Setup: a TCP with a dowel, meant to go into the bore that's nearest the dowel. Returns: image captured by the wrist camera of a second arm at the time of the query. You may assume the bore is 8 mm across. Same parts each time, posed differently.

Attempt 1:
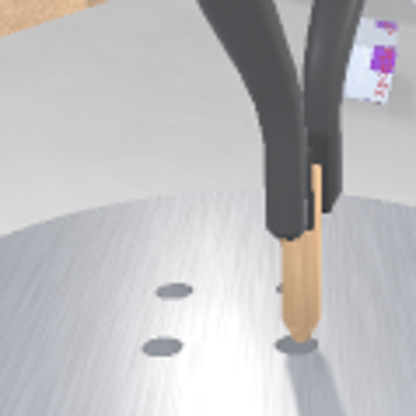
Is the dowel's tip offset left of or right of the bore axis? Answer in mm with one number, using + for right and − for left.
0.9
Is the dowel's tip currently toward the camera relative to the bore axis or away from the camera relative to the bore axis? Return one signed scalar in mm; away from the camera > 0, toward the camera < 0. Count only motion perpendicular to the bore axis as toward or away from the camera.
1.1
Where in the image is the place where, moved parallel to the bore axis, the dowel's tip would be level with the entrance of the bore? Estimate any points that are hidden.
[301, 341]
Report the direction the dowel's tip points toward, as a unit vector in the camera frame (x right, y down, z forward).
[0.07, 0.92, 0.39]

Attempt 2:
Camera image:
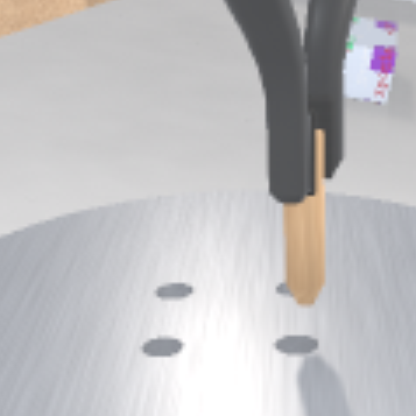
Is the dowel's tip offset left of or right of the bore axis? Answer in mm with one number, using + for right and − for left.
1.9
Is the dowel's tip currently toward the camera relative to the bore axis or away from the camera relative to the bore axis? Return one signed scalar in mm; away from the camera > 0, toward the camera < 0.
4.6
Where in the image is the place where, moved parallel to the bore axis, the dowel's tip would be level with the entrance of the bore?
[306, 333]
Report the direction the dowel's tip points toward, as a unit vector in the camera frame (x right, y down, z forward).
[0.09, 0.90, 0.43]

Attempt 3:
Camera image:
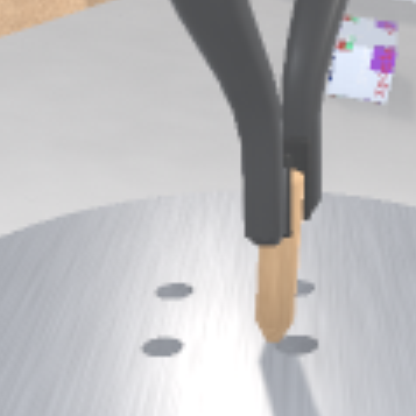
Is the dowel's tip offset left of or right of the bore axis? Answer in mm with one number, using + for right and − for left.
-4.3
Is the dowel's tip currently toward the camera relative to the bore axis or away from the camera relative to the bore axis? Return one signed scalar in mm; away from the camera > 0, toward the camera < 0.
2.1
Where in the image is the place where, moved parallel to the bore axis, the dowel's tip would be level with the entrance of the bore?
[273, 340]
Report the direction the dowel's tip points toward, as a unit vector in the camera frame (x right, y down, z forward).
[0.01, 0.87, 0.49]

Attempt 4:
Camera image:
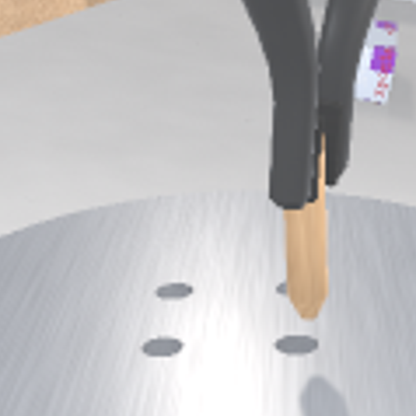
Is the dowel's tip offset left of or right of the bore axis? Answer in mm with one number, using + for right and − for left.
2.3
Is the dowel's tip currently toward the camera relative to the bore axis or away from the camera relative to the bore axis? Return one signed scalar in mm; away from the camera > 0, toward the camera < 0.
-2.5
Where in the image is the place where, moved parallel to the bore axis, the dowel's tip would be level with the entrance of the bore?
[309, 350]
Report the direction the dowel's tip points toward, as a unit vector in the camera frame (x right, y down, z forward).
[0.09, 0.93, 0.34]

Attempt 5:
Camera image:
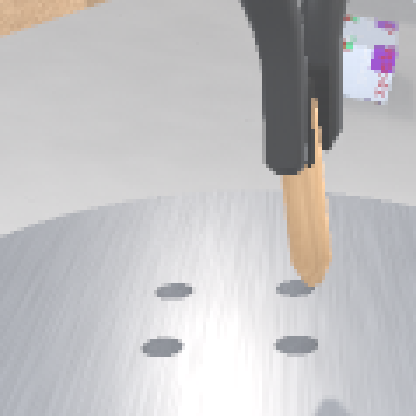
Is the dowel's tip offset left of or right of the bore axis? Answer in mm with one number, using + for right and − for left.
3.3
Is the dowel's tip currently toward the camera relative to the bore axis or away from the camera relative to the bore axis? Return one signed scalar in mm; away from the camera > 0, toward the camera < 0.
-0.7
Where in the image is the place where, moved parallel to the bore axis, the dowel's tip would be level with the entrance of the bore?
[314, 346]
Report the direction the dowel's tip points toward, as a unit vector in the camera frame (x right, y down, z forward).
[0.16, 0.92, 0.36]

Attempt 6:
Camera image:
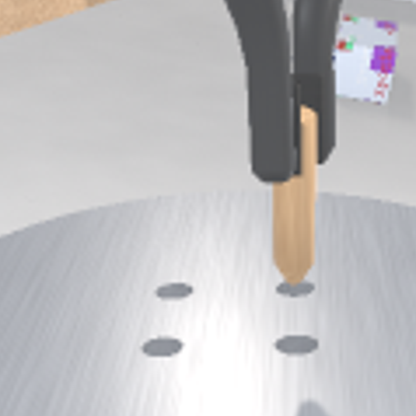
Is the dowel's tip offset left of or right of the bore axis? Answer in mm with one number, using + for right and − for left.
-0.2
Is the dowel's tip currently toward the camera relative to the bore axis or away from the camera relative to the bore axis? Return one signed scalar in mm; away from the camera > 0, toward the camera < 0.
-0.1
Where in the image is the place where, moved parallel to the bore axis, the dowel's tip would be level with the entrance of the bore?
[295, 345]
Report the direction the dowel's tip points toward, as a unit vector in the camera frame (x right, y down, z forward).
[0.10, 0.79, 0.60]

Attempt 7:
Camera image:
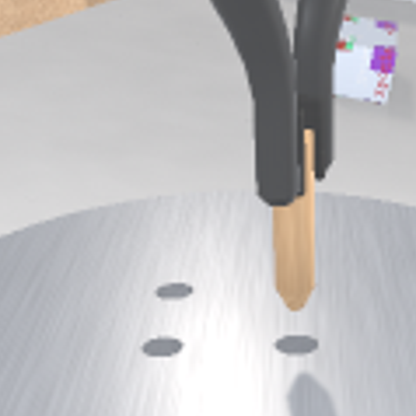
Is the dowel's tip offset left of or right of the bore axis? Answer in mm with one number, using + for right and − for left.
0.0
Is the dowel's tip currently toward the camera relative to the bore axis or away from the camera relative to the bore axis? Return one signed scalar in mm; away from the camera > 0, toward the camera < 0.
0.0
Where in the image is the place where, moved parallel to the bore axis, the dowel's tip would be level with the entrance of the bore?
[296, 344]
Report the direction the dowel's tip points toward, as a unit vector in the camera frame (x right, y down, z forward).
[0.09, 0.90, 0.43]

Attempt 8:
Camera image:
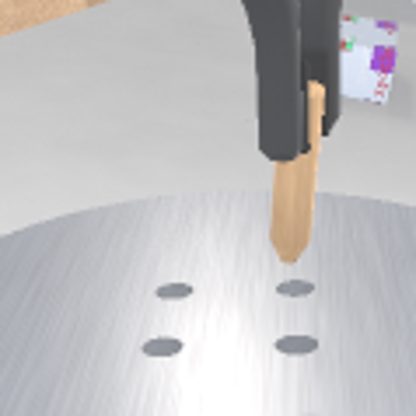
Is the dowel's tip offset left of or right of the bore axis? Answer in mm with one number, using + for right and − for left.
-1.1
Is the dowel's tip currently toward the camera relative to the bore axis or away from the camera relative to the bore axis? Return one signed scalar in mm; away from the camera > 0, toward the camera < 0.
0.8
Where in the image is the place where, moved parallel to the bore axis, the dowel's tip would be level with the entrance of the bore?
[290, 343]
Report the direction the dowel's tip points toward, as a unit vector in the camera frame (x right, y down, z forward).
[0.02, 0.82, 0.57]
